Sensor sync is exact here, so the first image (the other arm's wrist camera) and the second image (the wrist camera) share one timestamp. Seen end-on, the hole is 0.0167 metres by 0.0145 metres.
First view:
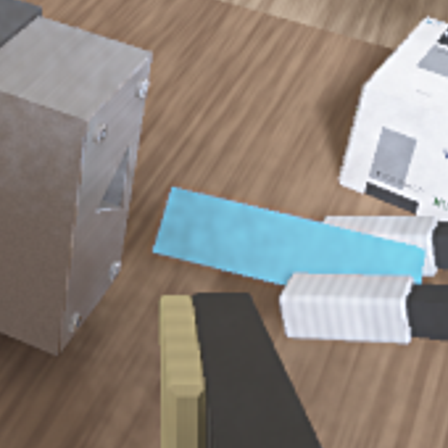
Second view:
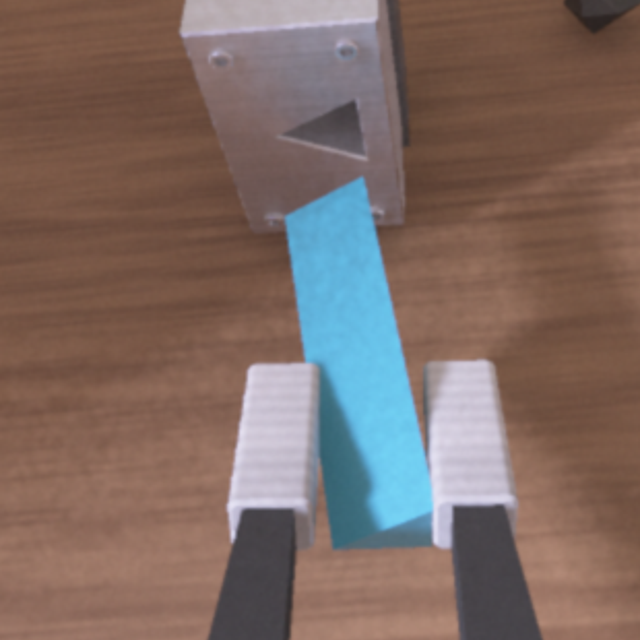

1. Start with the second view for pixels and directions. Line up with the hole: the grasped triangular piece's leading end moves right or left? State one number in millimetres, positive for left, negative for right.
0.9

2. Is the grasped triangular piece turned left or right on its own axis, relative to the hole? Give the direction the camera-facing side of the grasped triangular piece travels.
right

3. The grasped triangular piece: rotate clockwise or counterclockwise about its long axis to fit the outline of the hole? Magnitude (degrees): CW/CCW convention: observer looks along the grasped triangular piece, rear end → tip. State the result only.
5° counterclockwise

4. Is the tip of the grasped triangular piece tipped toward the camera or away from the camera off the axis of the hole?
away

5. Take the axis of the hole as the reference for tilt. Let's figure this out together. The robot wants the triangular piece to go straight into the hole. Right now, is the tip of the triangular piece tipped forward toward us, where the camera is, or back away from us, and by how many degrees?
Back away from us, 2 degrees.

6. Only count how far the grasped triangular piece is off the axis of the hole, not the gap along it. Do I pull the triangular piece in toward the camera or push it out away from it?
Pull it in toward the camera, 6.4 mm.

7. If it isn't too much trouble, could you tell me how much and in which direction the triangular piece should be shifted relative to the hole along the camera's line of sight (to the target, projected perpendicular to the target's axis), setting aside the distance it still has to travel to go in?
6.4 mm toward the camera
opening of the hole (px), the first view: (116, 186)
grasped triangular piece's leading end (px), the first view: (162, 229)
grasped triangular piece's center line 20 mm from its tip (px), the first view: (256, 252)
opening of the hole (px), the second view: (333, 132)
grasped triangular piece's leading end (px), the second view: (337, 207)
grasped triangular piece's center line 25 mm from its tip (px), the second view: (363, 342)
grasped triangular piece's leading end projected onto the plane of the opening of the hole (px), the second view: (338, 154)
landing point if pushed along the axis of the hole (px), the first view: (113, 211)
